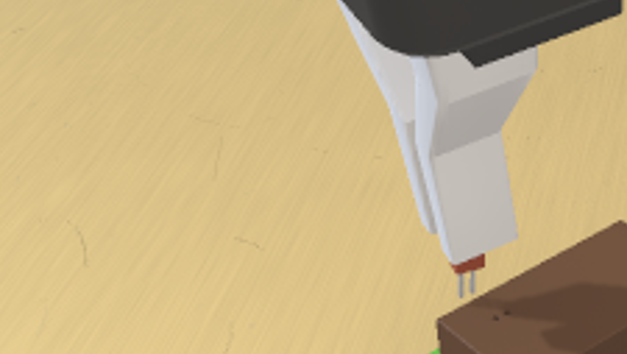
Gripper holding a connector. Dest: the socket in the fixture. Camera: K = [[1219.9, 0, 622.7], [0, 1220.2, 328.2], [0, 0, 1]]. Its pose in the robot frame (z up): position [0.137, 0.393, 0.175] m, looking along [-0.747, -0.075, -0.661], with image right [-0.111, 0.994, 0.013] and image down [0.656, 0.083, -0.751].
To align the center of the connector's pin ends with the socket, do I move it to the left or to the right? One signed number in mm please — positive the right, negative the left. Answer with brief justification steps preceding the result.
Leading end at (466, 294), socket at (501, 315)
Gap along the axis ≈ 1.6 mm
Pushed straight in, it lands at (467, 300)
Its miss has a component of 33.1 px to the left
Scale that way ≈ 4.95 px/mm
Offset = 33.1 / 4.95 = 6.7 mm
Answer: +6.7
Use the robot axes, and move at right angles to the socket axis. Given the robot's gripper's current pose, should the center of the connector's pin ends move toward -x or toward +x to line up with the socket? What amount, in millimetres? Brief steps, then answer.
Move to the right ≈ 6.7 mm, along [-0.25, 0.97, 0.00]
Move further from the camera ≈ -5.4 mm, along [-0.97, -0.25, 0.00]
x: 6.7 × -0.25 + -5.4 × -0.97 = 3.6 mm
Answer: 3.6 mm +x
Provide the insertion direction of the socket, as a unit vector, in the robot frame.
[0.00, 0.00, -1.00]
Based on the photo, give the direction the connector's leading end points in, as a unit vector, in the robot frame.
[-0.05, -0.10, -0.99]
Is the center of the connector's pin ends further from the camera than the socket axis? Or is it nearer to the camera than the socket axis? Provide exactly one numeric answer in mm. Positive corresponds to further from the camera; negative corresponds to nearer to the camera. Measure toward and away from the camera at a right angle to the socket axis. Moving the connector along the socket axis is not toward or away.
+5.4
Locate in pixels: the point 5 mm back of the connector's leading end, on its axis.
(467, 276)
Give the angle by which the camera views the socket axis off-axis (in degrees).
49
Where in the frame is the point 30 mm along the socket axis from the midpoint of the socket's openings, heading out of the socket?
(492, 192)
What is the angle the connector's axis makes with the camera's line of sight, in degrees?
47
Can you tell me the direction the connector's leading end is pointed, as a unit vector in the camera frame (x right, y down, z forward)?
[-0.11, 0.71, 0.70]
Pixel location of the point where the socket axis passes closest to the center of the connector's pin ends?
(501, 309)
